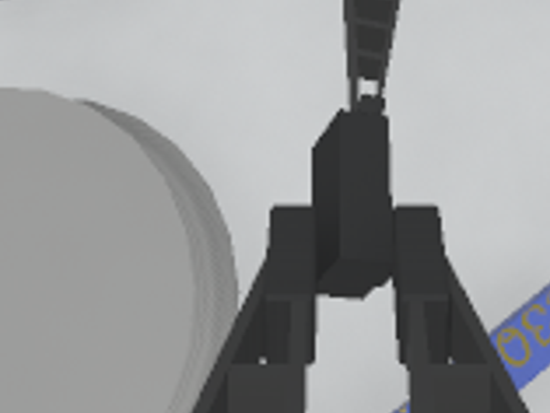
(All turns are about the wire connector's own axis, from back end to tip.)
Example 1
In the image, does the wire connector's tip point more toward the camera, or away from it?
away

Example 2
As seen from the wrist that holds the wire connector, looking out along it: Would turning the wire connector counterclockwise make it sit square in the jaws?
yes

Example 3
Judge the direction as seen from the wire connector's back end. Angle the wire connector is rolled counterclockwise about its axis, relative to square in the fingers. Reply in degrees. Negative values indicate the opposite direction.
-18

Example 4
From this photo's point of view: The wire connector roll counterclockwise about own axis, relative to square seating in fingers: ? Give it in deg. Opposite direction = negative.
-18
